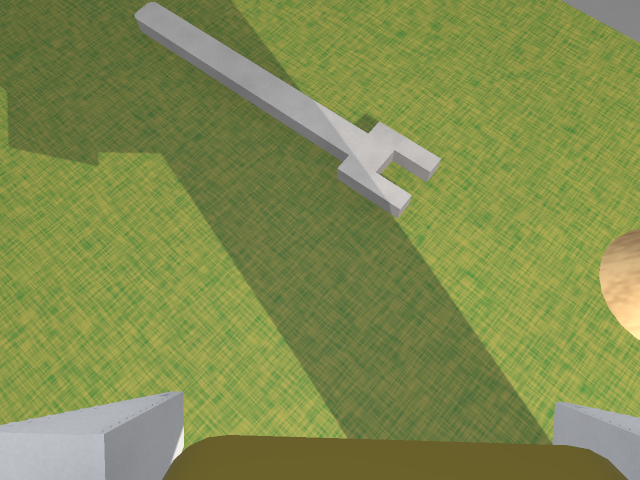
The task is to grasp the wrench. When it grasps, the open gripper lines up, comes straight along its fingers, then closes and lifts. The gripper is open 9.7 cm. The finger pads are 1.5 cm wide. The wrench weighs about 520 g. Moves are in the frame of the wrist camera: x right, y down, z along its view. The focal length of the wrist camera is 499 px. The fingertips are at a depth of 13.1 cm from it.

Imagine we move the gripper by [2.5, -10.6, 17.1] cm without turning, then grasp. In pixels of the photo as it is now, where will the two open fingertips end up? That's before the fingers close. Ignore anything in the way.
[300, 143] and [461, 145]

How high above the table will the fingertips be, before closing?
2.2 cm

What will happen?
The fingers miss it, and close on air.
